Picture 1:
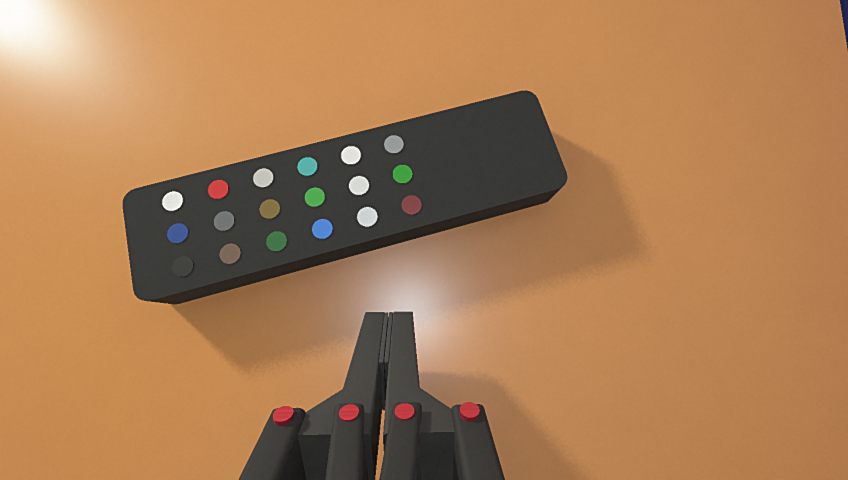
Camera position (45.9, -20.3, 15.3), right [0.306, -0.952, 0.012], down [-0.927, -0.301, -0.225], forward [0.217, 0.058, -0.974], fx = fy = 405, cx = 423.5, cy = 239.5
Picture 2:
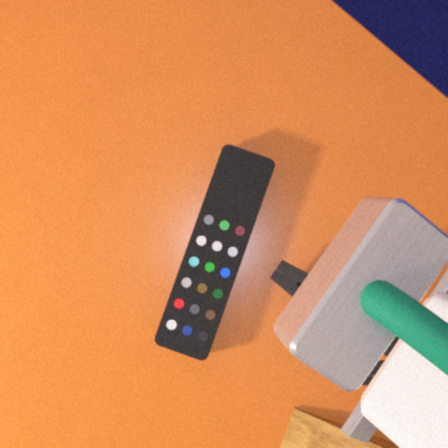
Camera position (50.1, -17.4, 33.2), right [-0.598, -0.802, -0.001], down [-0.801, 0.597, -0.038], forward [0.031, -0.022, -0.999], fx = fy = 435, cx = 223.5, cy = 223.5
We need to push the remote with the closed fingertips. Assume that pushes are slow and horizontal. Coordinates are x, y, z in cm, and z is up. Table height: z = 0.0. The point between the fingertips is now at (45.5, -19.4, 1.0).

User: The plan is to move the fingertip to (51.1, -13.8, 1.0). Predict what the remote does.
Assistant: It slides, and turns clockwise by about 30° (seen from above).

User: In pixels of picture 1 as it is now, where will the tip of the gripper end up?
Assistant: (297, 146)

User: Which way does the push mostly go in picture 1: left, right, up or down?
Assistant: up

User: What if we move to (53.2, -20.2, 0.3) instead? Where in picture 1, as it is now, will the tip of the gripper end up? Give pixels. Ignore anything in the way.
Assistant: (472, 153)
